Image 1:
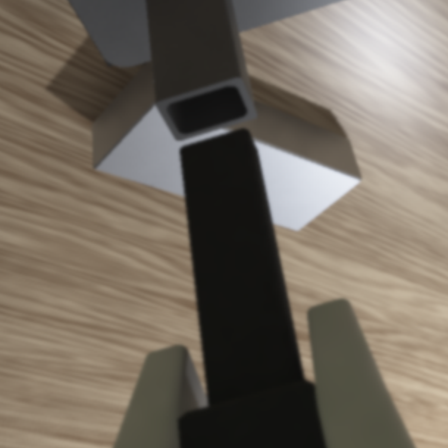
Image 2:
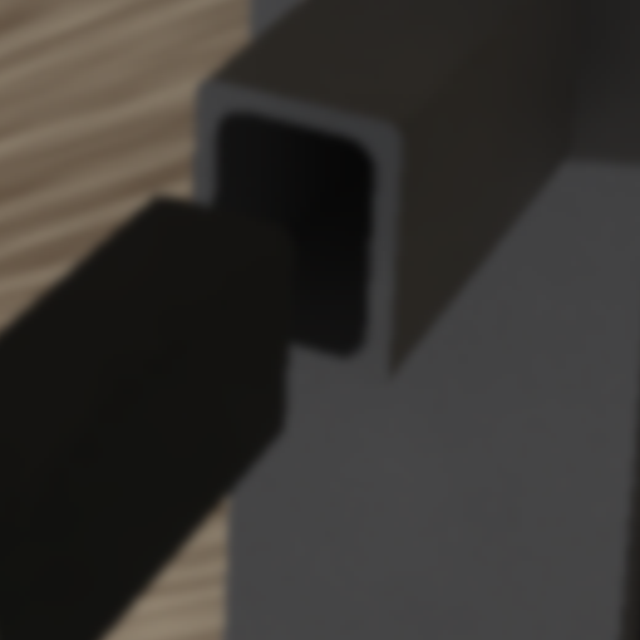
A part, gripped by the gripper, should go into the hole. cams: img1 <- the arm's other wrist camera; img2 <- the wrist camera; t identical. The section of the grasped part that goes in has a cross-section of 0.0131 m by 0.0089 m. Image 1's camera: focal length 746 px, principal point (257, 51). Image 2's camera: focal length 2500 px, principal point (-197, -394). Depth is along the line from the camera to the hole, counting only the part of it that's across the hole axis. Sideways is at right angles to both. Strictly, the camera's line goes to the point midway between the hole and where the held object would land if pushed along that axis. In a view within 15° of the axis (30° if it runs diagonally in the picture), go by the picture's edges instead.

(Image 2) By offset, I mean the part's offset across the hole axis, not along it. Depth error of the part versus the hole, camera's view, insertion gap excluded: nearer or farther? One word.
farther
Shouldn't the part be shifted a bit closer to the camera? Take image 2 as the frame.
Yes
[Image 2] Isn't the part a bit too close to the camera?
No
